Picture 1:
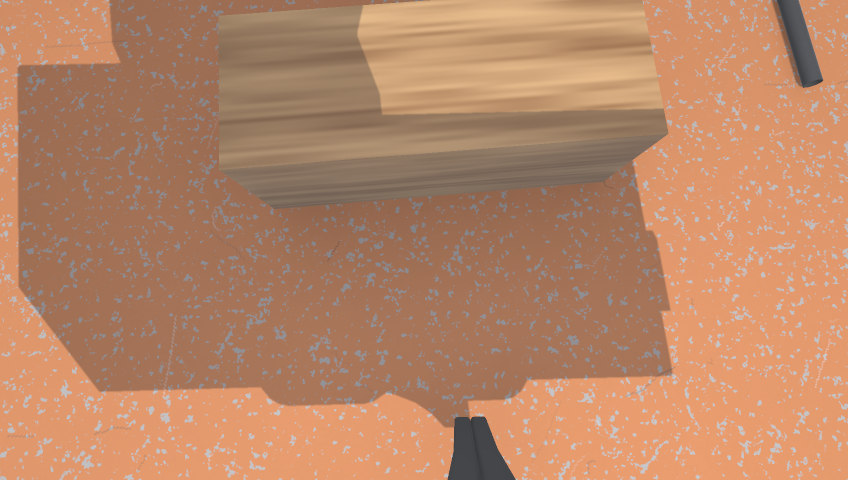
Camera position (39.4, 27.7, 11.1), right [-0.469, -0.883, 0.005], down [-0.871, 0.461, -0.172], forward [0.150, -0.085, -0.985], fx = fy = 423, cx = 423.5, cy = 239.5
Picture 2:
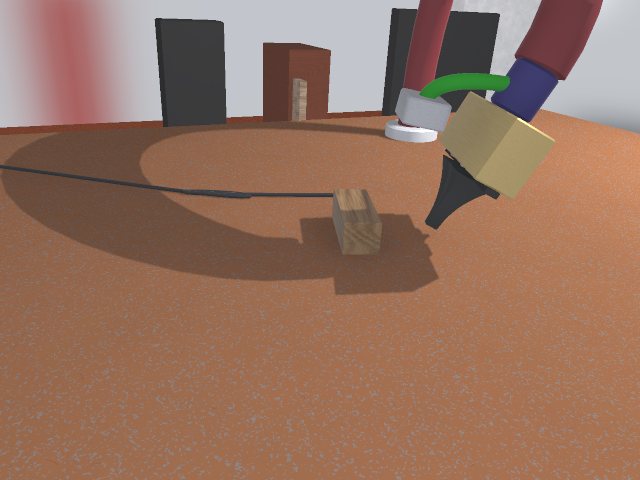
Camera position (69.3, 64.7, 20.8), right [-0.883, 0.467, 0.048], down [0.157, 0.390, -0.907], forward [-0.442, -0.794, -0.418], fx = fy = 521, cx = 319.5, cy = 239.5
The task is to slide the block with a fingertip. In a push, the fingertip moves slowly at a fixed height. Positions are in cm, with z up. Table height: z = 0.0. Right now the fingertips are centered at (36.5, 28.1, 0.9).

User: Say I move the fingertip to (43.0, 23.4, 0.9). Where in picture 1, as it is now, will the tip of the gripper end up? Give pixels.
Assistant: (503, 109)

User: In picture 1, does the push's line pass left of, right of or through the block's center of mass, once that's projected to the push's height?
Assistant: Right of it

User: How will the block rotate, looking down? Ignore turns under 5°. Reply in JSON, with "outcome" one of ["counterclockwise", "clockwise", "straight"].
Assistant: {"outcome": "counterclockwise"}
